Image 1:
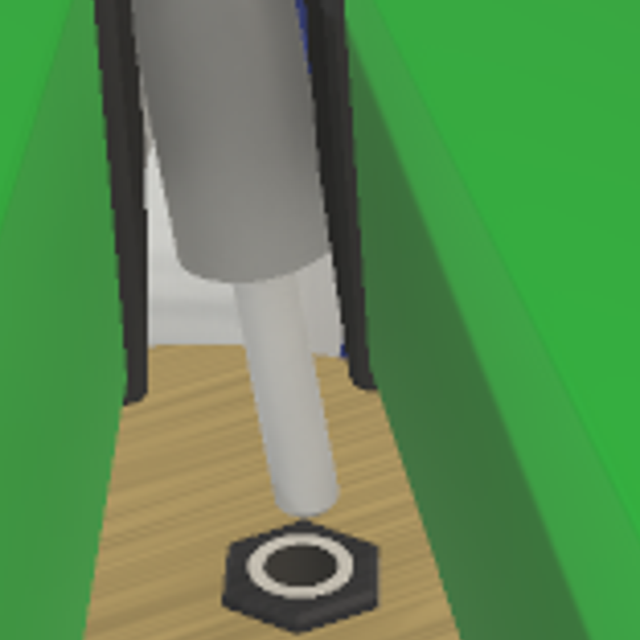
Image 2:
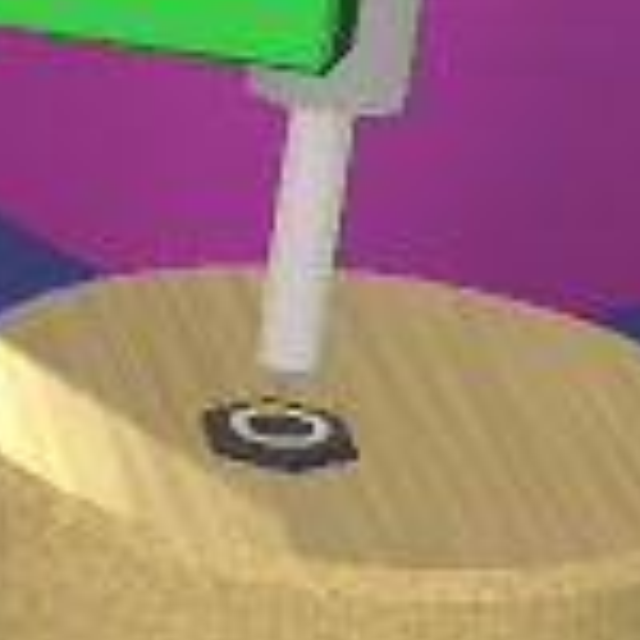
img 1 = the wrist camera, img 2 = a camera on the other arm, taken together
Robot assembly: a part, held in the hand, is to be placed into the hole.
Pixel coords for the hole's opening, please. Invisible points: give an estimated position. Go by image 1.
(300, 565)

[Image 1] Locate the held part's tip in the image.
(308, 505)

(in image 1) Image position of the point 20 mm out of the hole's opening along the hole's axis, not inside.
(278, 271)

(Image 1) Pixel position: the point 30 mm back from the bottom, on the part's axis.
(221, 59)

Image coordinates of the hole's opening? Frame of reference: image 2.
(280, 426)

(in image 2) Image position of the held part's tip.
(285, 371)

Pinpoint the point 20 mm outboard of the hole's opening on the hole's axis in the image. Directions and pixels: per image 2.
(315, 132)

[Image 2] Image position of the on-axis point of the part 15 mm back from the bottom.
(318, 143)

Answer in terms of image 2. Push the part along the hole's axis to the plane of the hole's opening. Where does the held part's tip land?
(278, 430)

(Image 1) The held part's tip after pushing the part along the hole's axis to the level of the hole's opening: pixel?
(313, 564)

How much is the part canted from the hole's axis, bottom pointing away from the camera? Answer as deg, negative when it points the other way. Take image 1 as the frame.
0

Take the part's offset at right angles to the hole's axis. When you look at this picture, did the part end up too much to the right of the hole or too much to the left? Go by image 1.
right

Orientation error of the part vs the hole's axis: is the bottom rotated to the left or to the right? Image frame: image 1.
Right

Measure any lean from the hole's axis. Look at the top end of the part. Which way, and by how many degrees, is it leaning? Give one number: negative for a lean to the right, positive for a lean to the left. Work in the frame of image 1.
+6°
